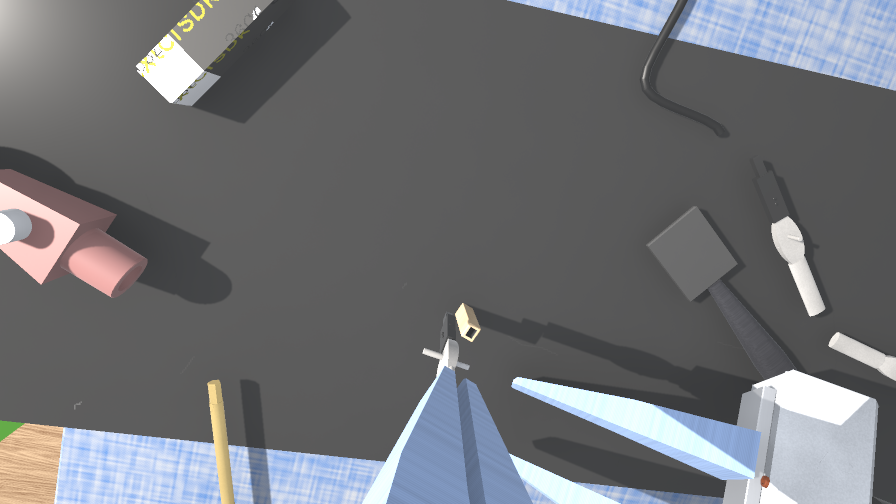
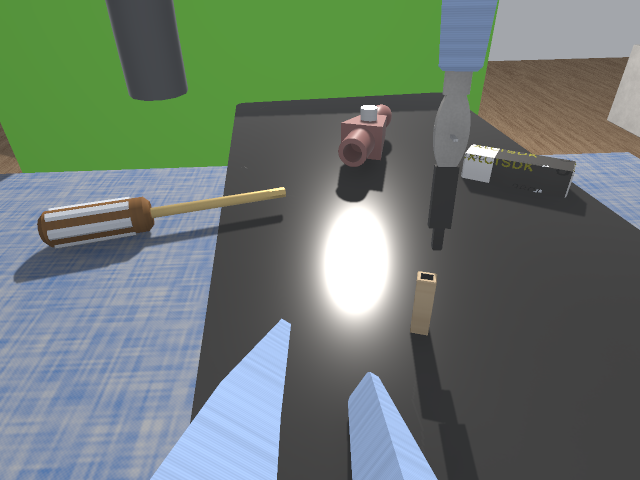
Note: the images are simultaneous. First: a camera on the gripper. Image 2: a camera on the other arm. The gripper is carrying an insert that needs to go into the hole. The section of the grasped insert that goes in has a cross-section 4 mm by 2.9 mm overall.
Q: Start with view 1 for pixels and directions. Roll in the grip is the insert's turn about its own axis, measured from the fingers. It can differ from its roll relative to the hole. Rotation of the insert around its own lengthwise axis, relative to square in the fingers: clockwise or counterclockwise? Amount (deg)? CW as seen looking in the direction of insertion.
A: Unclear from this view: probably between 8° counterclockwise and 36° counterclockwise. I'd look again from closer, or from another side.
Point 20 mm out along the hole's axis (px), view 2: [433, 233]
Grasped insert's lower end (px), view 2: [436, 248]
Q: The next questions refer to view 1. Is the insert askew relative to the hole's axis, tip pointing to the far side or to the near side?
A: Far side
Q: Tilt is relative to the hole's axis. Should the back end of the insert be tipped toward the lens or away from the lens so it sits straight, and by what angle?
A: Away from the lens, 3°
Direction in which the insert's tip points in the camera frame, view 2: [0.02, 0.88, 0.47]
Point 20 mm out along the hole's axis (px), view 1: [477, 351]
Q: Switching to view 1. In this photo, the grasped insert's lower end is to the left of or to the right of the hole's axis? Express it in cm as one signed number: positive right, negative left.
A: -0.8
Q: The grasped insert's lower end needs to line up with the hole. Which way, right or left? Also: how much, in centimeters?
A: 0.8 cm right
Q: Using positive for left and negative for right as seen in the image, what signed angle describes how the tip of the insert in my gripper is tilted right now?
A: -4°
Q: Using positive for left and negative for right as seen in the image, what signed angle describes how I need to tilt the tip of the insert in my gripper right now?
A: 4°
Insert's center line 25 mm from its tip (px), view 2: [443, 191]
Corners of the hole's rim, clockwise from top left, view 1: [470, 327], [476, 330], [471, 338], [465, 335]
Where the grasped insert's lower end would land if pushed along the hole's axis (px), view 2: [435, 256]
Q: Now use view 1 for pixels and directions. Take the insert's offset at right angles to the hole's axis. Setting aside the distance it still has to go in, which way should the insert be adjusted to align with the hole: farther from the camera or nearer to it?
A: Farther
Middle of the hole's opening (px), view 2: [427, 276]
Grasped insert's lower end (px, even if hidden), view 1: [447, 316]
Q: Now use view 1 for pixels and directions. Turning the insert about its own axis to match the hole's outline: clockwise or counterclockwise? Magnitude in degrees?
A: Can't tell exactly from this view: somewhere between 24° clockwise and 5° counterclockwise. I'd look again from closer, or from another side.
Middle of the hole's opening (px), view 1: [471, 332]
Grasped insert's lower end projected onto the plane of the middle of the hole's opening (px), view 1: [447, 313]
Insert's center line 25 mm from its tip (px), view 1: [447, 337]
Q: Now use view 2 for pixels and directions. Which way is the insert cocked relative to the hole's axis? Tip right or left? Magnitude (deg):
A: 1° right
